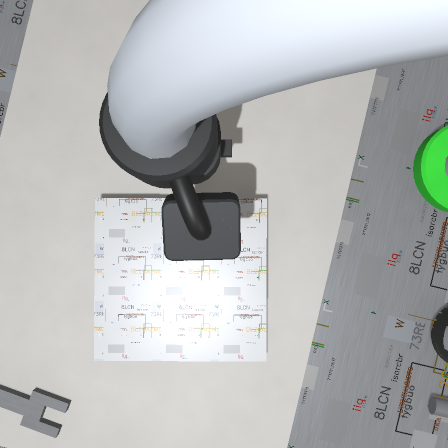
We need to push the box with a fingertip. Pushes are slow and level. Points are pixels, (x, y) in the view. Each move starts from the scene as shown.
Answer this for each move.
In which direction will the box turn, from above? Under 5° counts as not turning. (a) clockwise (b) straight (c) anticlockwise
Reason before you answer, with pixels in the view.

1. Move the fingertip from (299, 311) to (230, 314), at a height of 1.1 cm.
Center of mass: (181, 278)
Looking along the push, its line passes 3.8 cm left of the center of mass.
Pushing on the left turns it clockwise.
Answer: a

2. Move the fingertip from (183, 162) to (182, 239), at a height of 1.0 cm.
Center of mass: (181, 278)
Looking along the push, its line passes 0.1 cm left of the center of mass.
That leaves almost no lever to turn it.
Answer: b

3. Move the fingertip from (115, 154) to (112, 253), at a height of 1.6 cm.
Center of mass: (181, 278)
Looking along the push, its line passes 6.8 cm right of the center of mass.
Pushing on the right turns it counterclockwise.
Answer: c

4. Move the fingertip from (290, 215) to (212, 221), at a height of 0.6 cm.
Center of mass: (181, 278)
Looking along the push, its line passes 5.3 cm right of the center of mass.
Pushing on the right turns it counterclockwise.
Answer: c

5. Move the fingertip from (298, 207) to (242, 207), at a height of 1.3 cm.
Center of mass: (181, 278)
Looking along the push, its line passes 7.0 cm right of the center of mass.
Pushing on the right turns it counterclockwise.
Answer: c

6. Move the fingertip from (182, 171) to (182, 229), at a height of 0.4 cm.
Center of mass: (181, 278)
The line of the push goes through the center of mass.
That leaves almost no lever to turn it.
Answer: b

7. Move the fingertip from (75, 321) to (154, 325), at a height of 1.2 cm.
Center of mass: (181, 278)
Looking along the push, its line passes 4.7 cm right of the center of mass.
Pushing on the right turns it counterclockwise.
Answer: c

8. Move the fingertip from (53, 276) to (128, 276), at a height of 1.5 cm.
Center of mass: (181, 278)
Looking along the push, its line passes 0.2 cm left of the center of mass.
That leaves almost no lever to turn it.
Answer: b
